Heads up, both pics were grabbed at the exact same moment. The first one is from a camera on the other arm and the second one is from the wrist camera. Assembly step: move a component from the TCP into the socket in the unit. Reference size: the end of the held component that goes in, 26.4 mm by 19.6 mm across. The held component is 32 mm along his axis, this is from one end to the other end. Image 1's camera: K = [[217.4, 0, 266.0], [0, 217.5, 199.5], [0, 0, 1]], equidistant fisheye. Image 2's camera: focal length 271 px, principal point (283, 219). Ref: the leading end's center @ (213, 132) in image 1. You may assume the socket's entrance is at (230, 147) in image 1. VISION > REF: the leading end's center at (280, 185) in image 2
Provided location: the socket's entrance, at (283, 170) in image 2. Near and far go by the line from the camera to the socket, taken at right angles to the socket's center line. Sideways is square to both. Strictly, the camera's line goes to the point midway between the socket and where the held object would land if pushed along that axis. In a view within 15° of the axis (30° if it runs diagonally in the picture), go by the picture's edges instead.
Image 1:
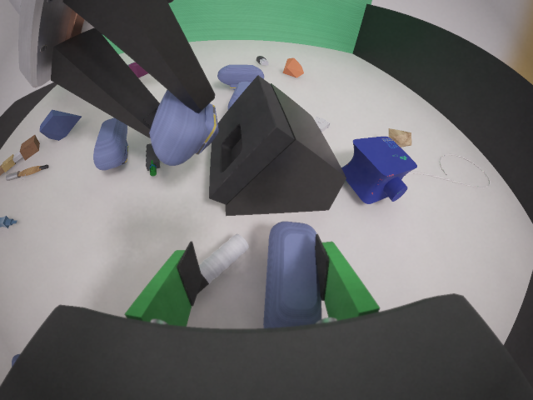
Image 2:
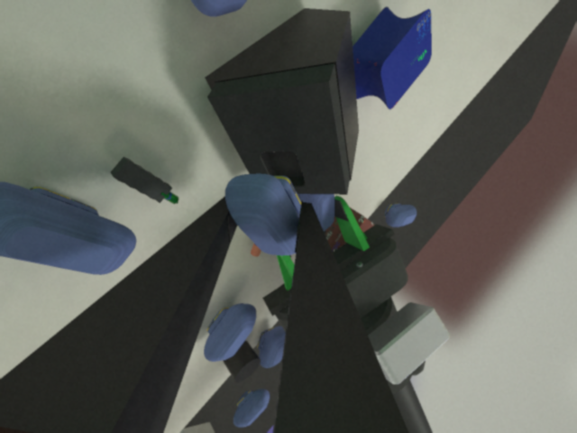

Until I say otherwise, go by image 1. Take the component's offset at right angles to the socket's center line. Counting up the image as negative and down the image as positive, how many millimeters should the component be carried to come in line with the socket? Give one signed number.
+3.2 mm
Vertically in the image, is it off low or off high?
High
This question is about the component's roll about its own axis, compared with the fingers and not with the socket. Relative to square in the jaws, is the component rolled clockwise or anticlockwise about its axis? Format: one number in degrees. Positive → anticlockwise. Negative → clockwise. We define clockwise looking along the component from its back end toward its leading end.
21.2
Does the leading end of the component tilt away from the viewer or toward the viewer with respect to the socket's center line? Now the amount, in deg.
2.9° away
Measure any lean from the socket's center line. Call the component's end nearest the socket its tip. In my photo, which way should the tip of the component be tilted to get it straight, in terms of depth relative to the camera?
Toward the camera
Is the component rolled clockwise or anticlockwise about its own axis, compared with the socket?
anticlockwise
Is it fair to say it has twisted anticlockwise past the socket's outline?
Yes
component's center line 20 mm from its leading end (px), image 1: (180, 117)
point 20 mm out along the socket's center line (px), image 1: (199, 131)
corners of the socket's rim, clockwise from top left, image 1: (239, 122), (242, 150), (220, 174), (220, 145)
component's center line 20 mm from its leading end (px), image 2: (270, 218)
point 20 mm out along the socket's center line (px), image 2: (274, 199)
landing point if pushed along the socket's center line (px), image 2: (286, 167)
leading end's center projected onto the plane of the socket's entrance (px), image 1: (232, 142)
